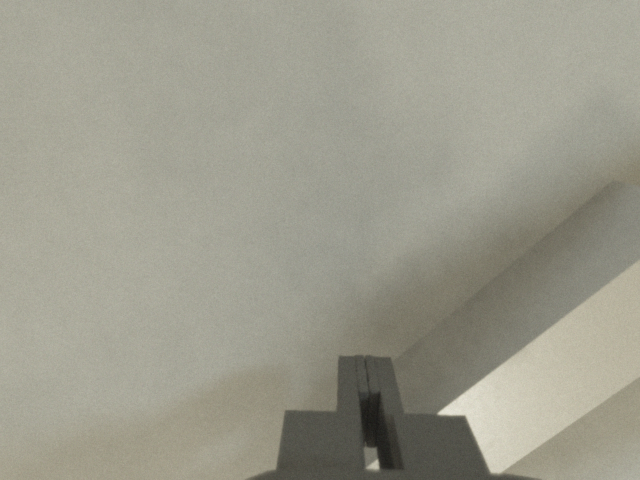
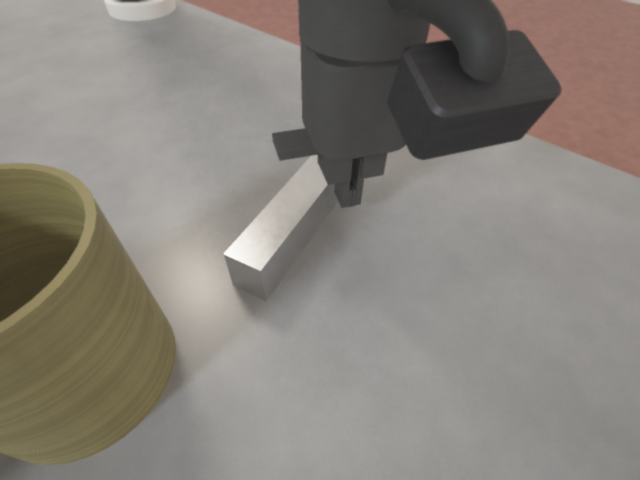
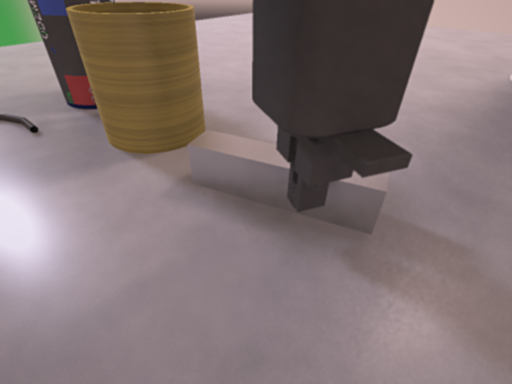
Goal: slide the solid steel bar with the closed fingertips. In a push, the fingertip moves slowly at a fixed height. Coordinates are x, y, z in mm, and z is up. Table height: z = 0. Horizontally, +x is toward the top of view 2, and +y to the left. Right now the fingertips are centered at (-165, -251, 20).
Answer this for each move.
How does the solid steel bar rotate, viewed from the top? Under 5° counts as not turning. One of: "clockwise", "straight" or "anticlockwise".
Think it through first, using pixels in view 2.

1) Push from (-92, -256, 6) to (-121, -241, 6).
Center of mass: (298, 212)
Path: (348, 151) to (330, 173)
Looking along the push, its line passes 4 mm right of the center of mass.
That leaves almost no lever to turn it.
Answer: straight
